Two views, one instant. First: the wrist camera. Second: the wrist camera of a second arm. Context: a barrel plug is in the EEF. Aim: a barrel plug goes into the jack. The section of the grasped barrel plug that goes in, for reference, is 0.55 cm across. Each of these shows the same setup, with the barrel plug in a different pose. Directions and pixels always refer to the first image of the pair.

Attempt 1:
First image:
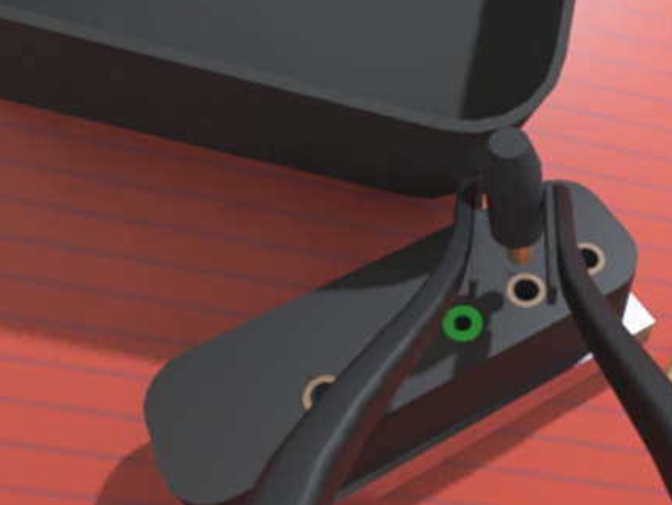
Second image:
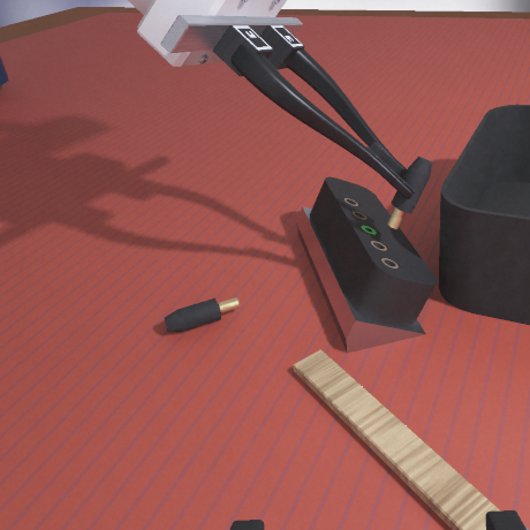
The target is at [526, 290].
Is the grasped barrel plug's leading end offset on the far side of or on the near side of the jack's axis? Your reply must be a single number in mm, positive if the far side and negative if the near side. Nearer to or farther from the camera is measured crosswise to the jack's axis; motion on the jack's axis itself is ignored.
1.6
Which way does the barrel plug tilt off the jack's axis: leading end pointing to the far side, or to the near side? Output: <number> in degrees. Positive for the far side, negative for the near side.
0
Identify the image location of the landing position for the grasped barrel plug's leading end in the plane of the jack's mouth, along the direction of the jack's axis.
[518, 283]

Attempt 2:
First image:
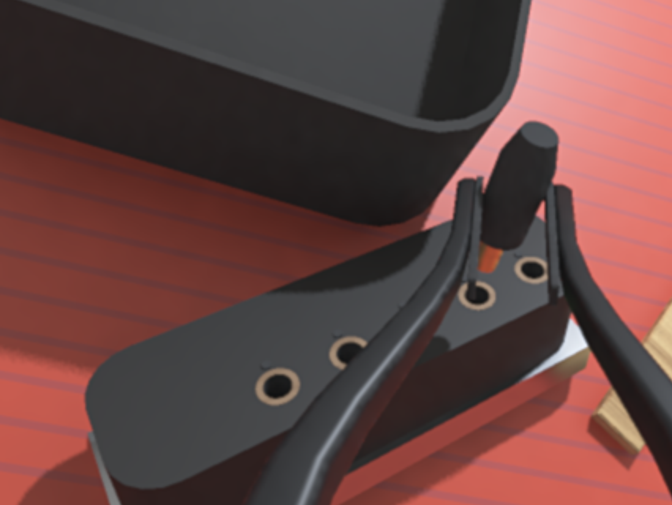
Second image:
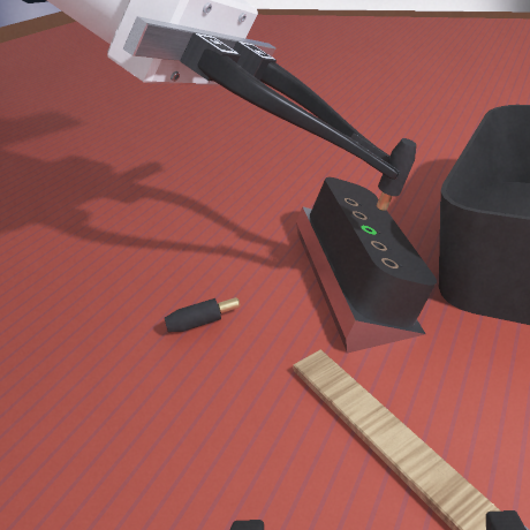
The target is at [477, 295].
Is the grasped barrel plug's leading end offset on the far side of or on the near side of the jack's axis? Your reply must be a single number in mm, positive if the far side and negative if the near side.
-6.9
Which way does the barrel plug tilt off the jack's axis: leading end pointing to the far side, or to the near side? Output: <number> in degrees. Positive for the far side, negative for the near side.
0
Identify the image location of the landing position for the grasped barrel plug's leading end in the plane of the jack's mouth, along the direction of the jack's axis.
[475, 318]

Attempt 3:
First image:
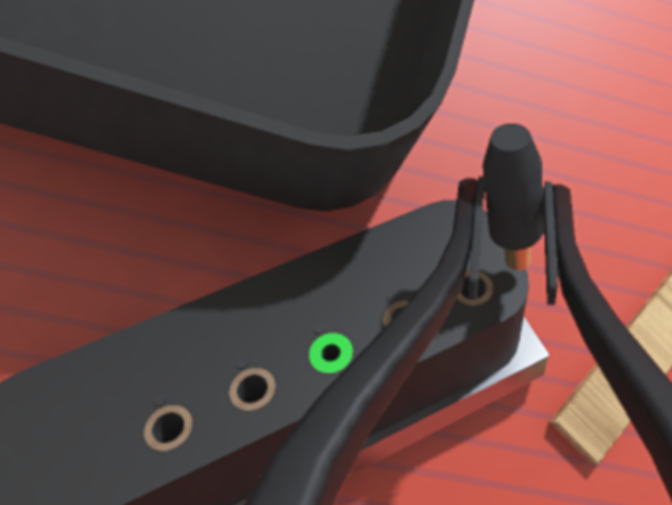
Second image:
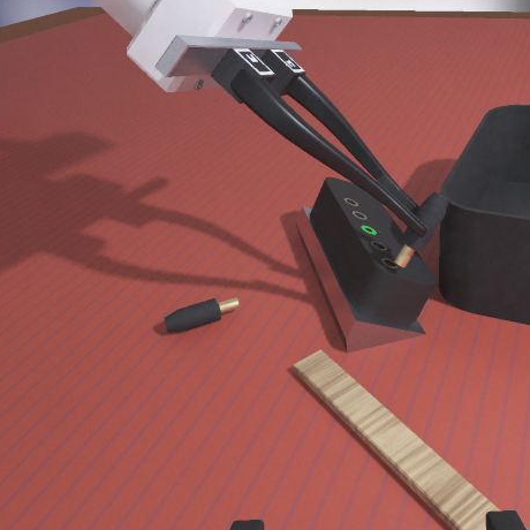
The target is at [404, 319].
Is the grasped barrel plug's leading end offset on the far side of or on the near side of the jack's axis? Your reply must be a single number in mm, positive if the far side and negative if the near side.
12.0
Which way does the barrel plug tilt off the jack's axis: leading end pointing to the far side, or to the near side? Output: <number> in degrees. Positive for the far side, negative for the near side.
-5
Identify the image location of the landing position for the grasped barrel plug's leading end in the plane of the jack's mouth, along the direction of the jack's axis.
[516, 274]

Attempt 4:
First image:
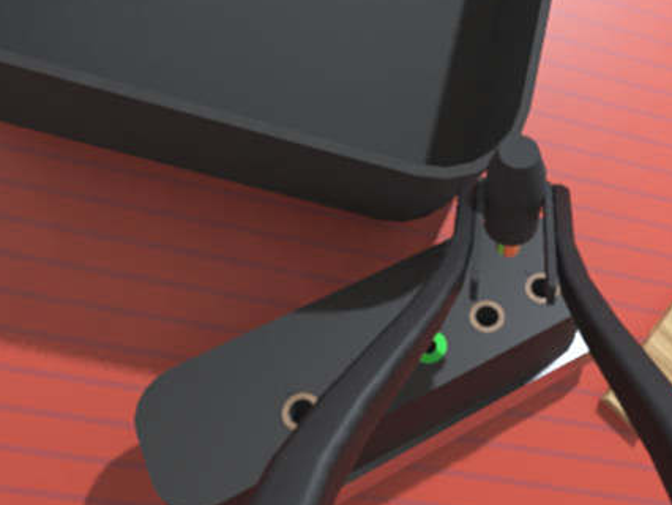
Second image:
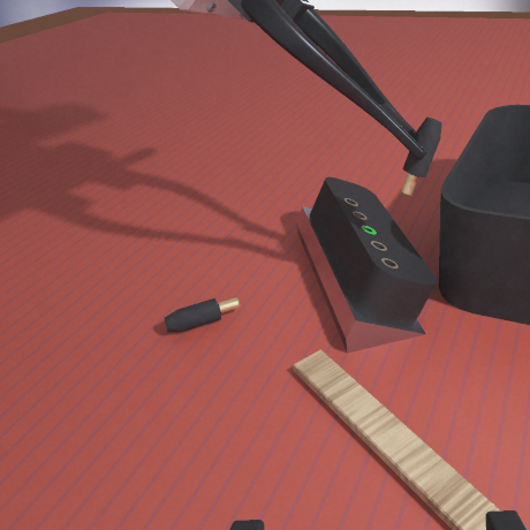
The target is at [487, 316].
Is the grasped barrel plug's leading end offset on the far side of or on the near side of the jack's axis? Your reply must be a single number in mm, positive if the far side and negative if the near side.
1.2
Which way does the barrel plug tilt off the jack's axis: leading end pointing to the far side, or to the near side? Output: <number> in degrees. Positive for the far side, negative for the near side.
5
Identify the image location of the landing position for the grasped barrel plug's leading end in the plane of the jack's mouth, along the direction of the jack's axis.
[499, 313]

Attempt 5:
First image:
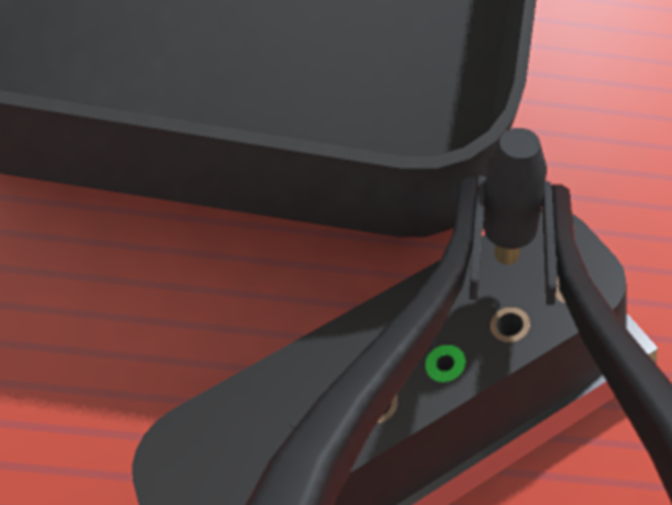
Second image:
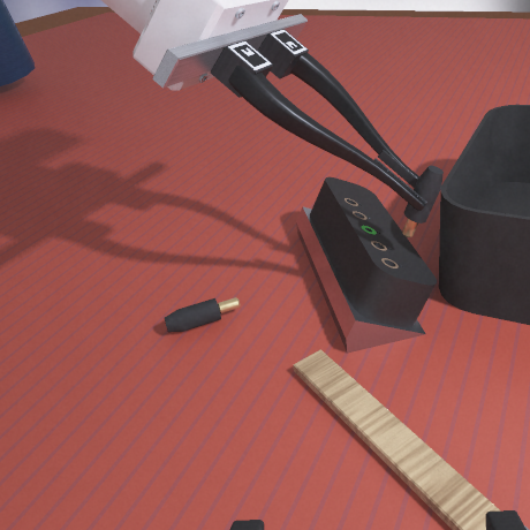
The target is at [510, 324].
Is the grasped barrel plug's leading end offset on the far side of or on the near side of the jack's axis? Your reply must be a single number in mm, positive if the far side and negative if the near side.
9.5
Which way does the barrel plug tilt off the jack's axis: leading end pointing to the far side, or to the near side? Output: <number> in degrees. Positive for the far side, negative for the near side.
4
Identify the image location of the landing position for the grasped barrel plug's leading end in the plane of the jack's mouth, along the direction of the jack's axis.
[512, 286]
